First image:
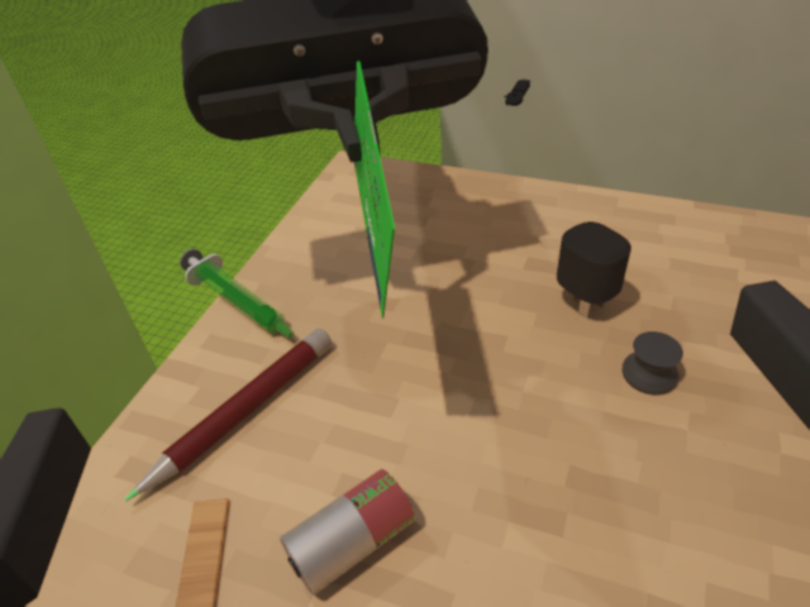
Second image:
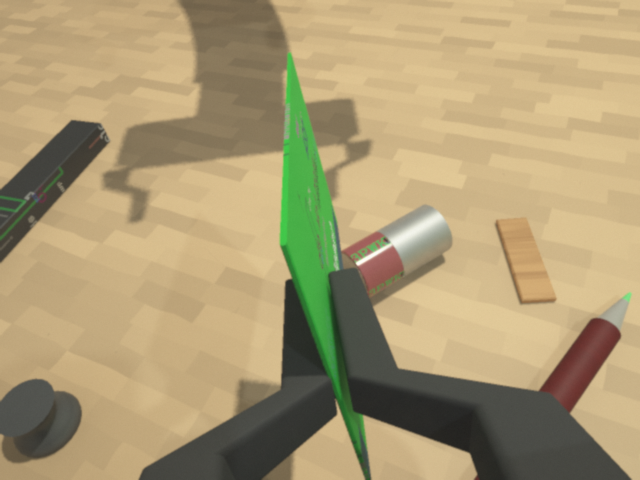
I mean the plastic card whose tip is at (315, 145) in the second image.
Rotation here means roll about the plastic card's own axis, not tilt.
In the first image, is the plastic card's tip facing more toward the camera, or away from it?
toward
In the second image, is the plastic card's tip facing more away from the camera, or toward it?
away
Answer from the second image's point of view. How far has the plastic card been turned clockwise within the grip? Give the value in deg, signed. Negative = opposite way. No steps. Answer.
-6
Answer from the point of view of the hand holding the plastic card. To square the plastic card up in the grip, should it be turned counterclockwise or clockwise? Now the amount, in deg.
clockwise, 6 degrees
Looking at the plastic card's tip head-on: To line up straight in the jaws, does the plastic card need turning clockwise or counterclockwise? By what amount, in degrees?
counterclockwise, 6 degrees
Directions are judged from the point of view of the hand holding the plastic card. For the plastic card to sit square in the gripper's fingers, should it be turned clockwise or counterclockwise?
clockwise
